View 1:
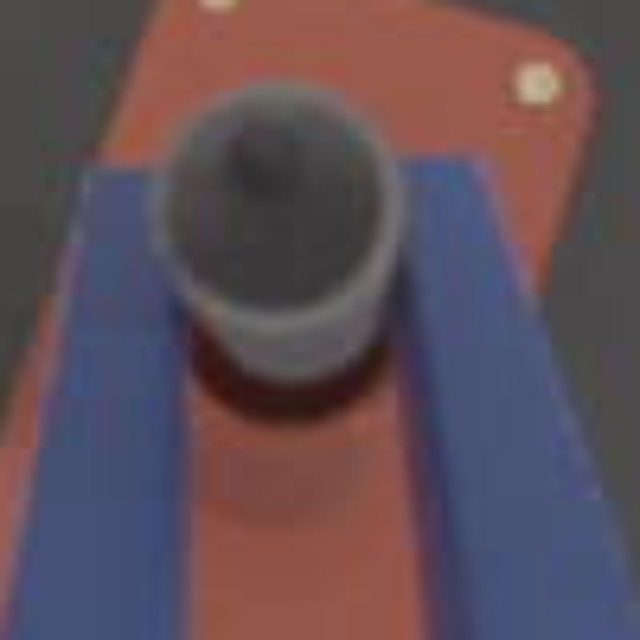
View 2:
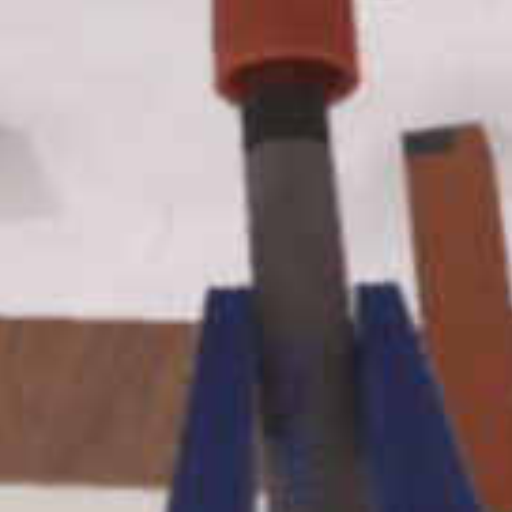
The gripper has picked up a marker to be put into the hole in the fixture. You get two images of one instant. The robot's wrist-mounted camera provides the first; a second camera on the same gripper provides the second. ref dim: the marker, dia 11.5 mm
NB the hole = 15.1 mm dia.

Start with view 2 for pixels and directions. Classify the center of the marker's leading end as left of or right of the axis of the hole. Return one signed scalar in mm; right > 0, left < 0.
-0.6

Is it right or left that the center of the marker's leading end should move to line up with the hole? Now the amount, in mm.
0.6 mm right

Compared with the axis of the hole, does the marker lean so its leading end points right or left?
Left

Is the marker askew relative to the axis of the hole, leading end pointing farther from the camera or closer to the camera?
Farther

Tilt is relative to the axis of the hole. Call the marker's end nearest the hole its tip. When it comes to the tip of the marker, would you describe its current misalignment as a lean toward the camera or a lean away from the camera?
Away

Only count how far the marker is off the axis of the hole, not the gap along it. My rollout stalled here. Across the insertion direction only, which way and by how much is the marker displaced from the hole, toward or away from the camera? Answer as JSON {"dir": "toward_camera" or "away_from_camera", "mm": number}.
{"dir": "away_from_camera", "mm": 0.9}

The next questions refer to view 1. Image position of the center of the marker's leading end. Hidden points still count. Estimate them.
x=294, y=299

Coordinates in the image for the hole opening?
x=286, y=316

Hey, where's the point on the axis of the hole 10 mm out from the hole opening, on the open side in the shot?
x=289, y=292

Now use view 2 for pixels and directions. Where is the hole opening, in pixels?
x=286, y=85

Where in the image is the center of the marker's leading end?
x=283, y=101

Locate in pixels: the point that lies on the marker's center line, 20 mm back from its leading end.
x=296, y=244

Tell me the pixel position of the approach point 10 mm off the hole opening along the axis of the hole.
x=290, y=158

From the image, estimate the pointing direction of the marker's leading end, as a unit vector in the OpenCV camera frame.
[-0.04, -0.77, 0.64]

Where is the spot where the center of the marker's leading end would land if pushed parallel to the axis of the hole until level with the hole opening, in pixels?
x=282, y=88

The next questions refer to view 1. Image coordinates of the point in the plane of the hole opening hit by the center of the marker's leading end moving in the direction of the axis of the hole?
x=294, y=304
